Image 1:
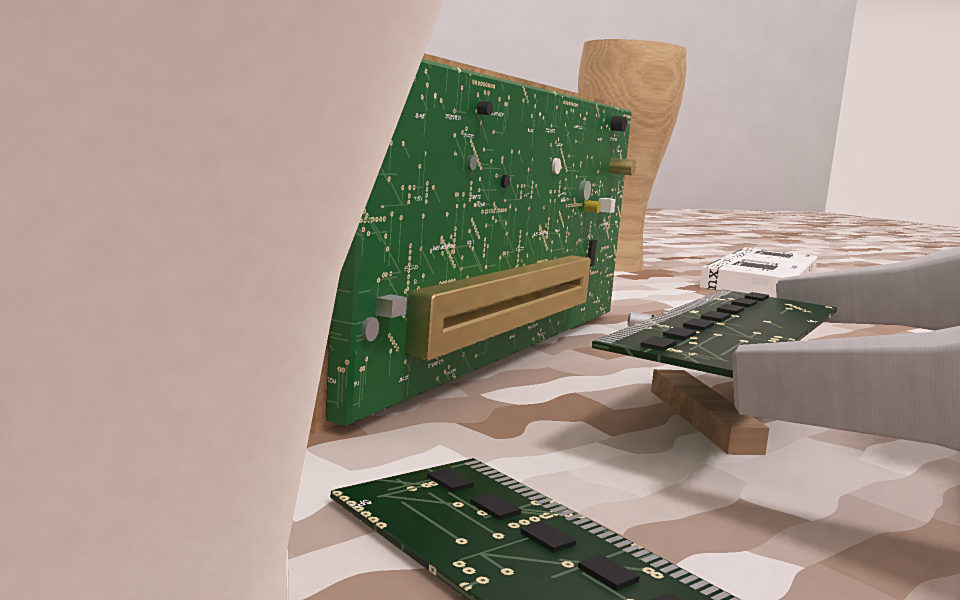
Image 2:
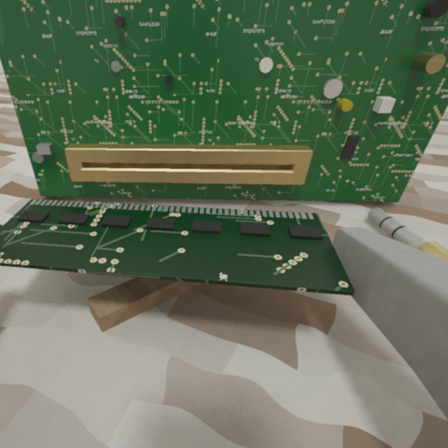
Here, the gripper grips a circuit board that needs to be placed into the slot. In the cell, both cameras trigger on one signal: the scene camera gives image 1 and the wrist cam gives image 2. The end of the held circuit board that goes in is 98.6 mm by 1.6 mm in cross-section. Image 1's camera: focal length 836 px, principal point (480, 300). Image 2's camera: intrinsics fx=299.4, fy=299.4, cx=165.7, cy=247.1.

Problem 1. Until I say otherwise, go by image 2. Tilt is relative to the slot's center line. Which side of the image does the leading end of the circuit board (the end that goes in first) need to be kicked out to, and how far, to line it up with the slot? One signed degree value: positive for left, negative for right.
5.3°
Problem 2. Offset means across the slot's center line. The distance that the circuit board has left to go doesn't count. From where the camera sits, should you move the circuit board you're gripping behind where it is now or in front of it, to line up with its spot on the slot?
Behind
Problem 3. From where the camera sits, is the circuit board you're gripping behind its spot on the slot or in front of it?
In front
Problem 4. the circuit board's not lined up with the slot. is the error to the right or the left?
to the left
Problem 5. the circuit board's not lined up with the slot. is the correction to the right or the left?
to the right
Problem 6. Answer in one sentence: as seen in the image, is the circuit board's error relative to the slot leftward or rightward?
Its error is leftward.
